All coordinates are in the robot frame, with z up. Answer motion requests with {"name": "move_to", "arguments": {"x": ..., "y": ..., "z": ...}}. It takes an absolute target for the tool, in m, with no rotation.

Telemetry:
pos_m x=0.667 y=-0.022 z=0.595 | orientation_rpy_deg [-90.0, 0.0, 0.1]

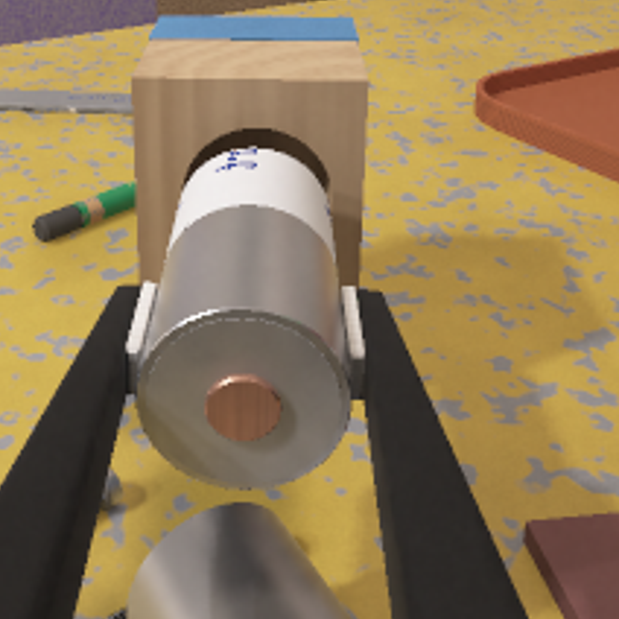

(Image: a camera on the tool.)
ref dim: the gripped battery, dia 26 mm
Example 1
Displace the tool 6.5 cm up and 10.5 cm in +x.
{"name": "move_to", "arguments": {"x": 0.772, "y": -0.022, "z": 0.660}}
